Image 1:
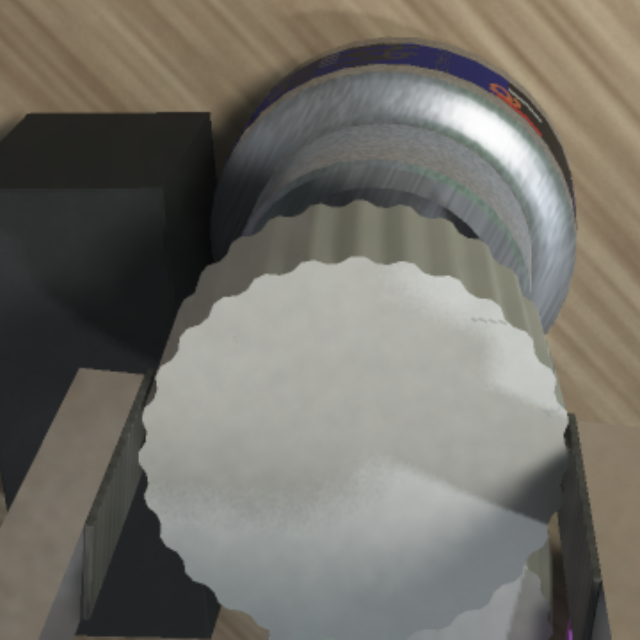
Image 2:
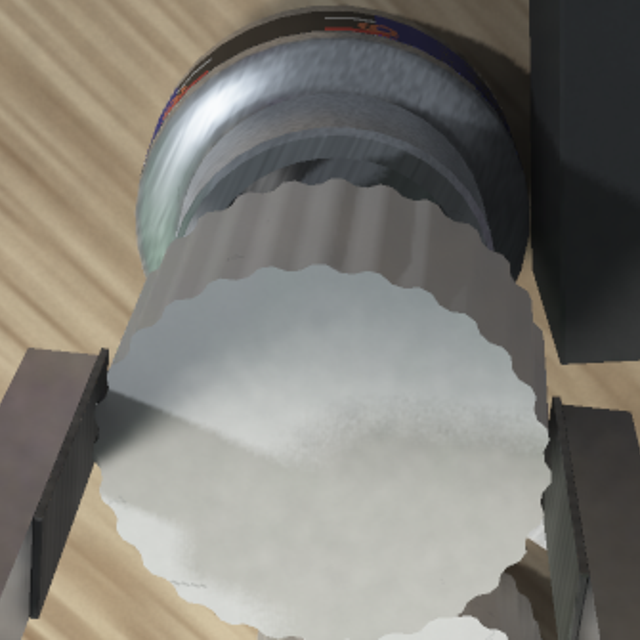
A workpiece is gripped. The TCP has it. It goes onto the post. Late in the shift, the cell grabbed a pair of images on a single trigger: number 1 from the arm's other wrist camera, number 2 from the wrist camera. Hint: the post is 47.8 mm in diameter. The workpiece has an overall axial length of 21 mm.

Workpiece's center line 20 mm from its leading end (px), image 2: [320, 460]
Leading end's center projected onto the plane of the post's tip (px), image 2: [335, 283]
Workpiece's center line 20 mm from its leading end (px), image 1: [356, 454]
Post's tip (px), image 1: [378, 302]
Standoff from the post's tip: 24.4 mm
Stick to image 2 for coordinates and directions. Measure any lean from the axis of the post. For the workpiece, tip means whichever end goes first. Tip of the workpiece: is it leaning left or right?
Right.
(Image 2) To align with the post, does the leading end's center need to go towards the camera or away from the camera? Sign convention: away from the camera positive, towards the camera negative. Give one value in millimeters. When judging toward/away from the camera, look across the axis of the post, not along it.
0.0
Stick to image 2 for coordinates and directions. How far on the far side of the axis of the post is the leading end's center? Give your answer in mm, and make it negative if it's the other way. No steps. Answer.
0.0
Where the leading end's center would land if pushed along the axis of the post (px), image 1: [377, 302]
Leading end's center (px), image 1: [358, 384]
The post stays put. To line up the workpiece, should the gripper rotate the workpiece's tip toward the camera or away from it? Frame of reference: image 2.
Rotate the tip 5° away from the camera.
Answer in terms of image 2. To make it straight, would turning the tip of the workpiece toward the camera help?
No
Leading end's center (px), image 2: [337, 364]
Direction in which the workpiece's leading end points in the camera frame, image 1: [-0.03, -0.26, 0.97]
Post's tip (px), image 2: [334, 283]
